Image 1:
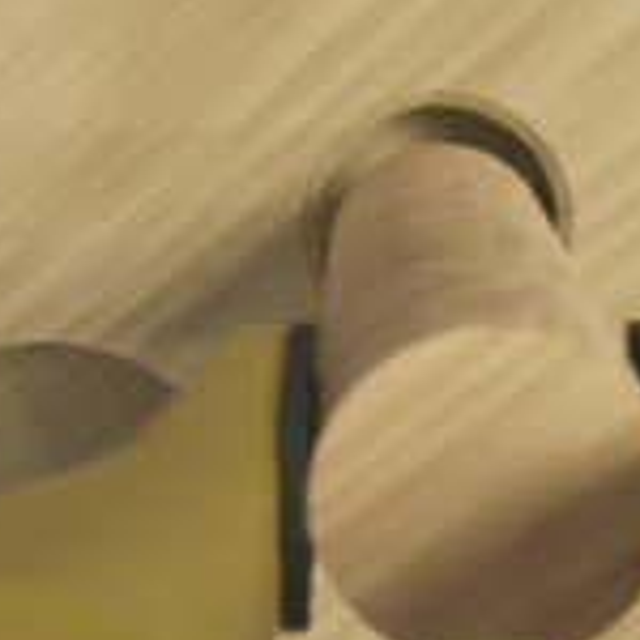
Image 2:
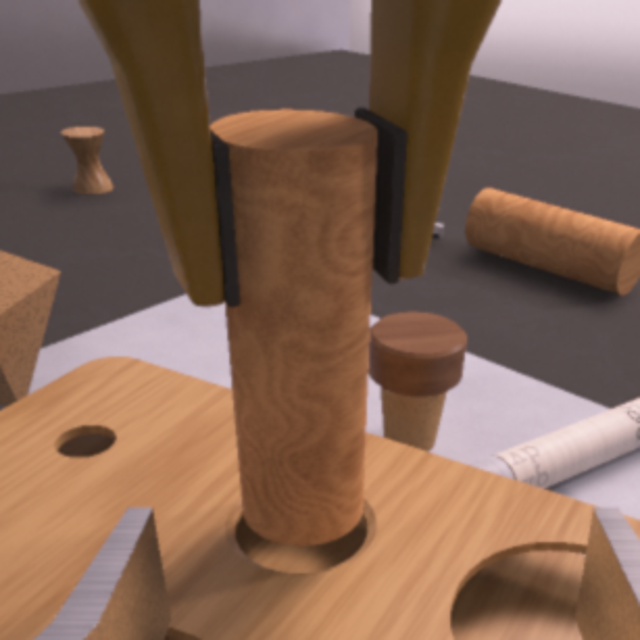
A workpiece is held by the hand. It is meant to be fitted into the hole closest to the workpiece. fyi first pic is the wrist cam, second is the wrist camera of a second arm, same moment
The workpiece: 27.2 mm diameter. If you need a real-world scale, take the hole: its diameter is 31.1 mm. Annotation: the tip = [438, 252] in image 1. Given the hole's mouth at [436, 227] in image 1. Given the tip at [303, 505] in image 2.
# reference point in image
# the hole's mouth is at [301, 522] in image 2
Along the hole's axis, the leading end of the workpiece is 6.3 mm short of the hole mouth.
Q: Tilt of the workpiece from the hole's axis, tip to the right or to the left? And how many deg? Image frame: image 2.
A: left, 0.1°
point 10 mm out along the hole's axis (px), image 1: [440, 245]
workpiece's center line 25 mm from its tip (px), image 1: [450, 306]
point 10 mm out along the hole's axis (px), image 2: [300, 488]
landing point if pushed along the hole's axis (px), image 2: [303, 527]
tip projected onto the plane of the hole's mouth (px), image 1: [436, 240]
